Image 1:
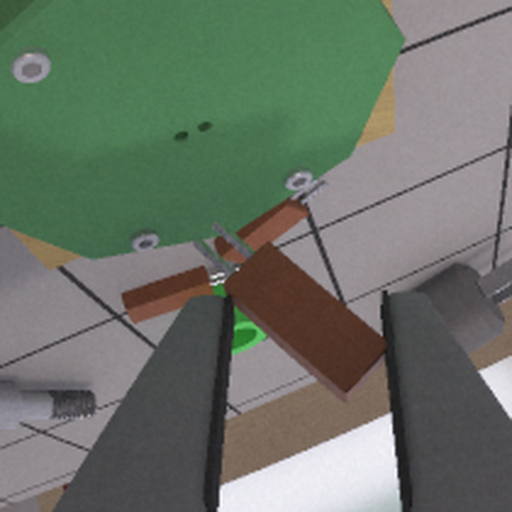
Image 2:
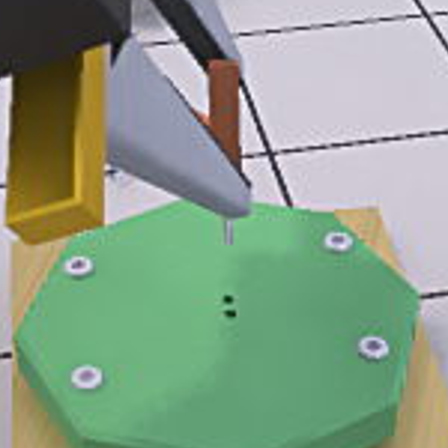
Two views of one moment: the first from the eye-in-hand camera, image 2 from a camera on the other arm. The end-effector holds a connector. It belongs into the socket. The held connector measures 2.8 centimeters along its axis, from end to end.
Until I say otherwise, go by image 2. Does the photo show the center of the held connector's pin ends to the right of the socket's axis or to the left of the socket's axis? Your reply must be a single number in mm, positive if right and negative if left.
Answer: 0

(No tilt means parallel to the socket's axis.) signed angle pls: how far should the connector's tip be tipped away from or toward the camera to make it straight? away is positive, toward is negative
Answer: +25°

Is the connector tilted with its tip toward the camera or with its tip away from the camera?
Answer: It's tilted 25° with its tip toward the camera.

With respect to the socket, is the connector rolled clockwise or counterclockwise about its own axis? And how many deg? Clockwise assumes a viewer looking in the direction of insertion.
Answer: Clockwise, 5°

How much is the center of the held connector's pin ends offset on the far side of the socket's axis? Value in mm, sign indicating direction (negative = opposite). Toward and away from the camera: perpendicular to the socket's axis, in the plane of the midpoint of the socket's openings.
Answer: -3

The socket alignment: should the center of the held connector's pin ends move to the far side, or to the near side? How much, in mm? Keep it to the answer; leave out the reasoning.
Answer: Far side, 3 mm

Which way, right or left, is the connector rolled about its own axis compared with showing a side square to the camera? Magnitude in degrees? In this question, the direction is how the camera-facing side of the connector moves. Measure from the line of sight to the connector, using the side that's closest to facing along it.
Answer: Can't tell exactly from this view: probably between 6° left and 30° right. I'd look again from closer, or from another side.
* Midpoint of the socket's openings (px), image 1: [192, 132]
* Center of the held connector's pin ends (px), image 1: [206, 232]
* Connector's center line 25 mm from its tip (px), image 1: [352, 361]
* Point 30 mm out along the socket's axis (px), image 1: [264, 321]
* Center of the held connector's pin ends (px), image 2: [228, 240]
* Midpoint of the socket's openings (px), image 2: [229, 306]
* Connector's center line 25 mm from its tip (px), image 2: [223, 78]
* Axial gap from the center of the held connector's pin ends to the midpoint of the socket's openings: 16 mm
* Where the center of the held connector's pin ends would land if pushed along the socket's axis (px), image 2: [229, 317]
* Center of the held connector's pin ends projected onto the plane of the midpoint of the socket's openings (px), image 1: [174, 138]

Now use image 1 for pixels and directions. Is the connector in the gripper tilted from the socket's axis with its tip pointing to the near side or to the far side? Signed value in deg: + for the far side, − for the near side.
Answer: -1

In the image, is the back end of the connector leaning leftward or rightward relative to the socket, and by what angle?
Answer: Rightward, 25°

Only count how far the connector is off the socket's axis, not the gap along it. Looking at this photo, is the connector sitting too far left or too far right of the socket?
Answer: It's sitting too far left.

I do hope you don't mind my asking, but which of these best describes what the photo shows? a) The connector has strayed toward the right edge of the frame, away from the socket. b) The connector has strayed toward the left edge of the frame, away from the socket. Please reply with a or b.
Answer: b
